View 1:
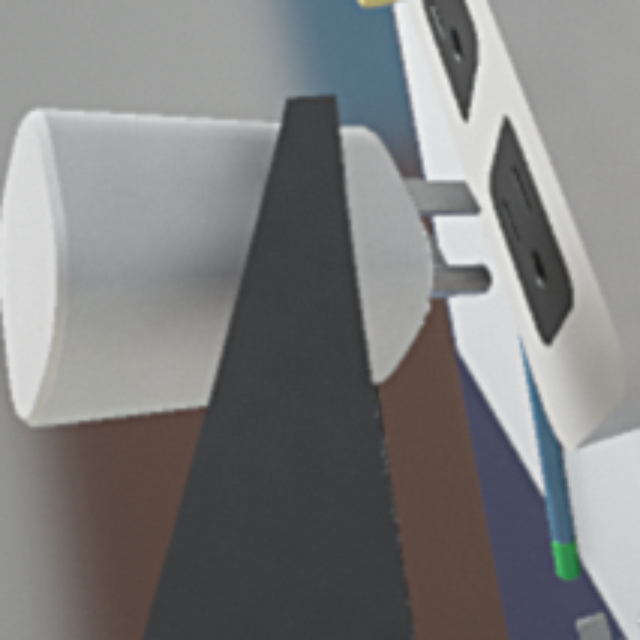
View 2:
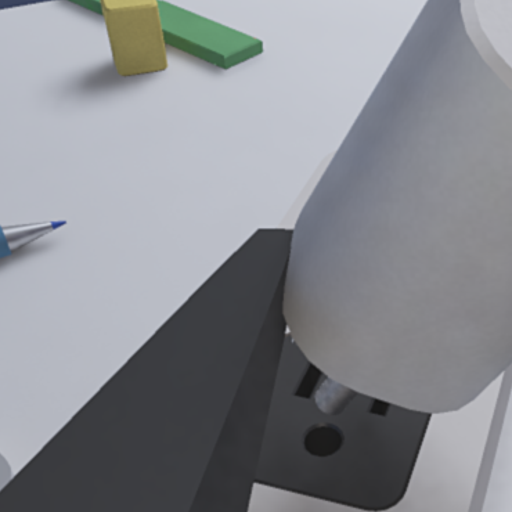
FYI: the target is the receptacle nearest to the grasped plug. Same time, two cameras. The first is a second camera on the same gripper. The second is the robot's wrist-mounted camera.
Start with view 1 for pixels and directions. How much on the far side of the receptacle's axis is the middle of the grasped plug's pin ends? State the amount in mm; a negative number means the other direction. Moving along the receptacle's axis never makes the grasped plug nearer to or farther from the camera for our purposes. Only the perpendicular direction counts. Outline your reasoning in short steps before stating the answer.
View 1: tip at [469, 249], receptacle at [525, 234]
View 2: tip at [332, 370], receptacle at [335, 410]
Let g be the gap along the axis, d the offset away from view 1's camera, and s the offset downward in view 1
s ≈ 0.1 mm
In view 1 it looks 9.1 mm out along the axis: 0.97 g + 0.25 d = 9.1
In view 2 it looks -0.2 mm across the axis (right is positive): -0.75 d - 0.66 s = -0.2
Solving: g = 9.3 mm, d = 0.2 mm
Final answer: 0.2
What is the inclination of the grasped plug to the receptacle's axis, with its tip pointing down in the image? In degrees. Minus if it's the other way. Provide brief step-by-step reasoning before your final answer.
Tip at [469, 249]
50 mm back along its center line: [146, 259]
If it were straight, that would be at [143, 335]
The difference has a component of 66.6 px up in the image
At about 7.41 px/mm, that's 66.6 / 7.41 = 9.0 mm
Its tail end leans asin(9.0 / 50) = 10° that way, so its tip points down in the image
Final answer: 10
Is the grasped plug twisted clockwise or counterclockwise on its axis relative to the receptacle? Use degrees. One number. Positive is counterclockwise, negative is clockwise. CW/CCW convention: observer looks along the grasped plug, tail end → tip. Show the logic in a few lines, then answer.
Across its tip, its midline runs from [449, 211] to [491, 290]
Matched to the receptacle, that would run from [455, 203] to [484, 298]
So it's rolled about 15° counterclockwise
Final answer: 15
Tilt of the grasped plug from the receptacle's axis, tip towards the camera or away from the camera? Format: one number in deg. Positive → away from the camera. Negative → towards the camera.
26
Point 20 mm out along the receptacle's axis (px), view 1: [404, 266]
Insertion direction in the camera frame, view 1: [0.95, -0.22, 0.21]
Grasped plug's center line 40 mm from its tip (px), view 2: [469, 195]
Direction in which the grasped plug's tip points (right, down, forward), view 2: [-0.49, 0.61, 0.63]
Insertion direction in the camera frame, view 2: [-0.04, 0.77, 0.64]
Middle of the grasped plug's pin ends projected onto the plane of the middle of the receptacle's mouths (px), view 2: [334, 410]
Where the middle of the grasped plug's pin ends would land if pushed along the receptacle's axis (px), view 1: [525, 235]
